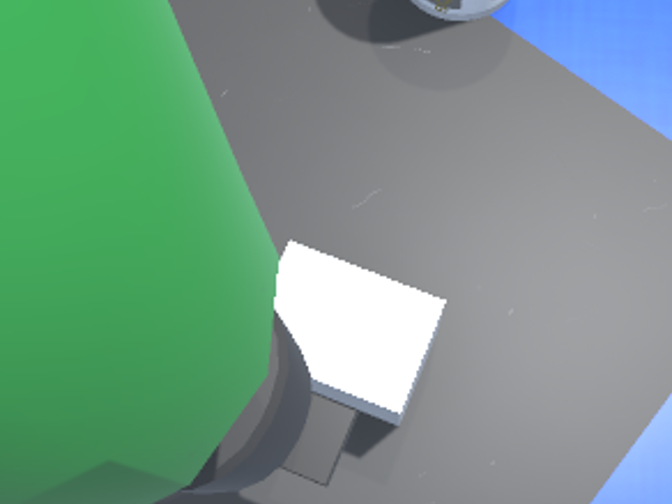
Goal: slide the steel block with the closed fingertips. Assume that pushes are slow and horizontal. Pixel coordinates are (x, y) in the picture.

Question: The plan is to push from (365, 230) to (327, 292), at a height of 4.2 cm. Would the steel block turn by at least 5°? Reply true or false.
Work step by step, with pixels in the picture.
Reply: In the picture, it goes mostly down.
The center of mass is at (347, 338). Projected to the push's height, it's at (345, 330).
The push's line passes left of the center of mass.
Pushing down, left of the center of mass, turns it counterclockwise.
Answer: true
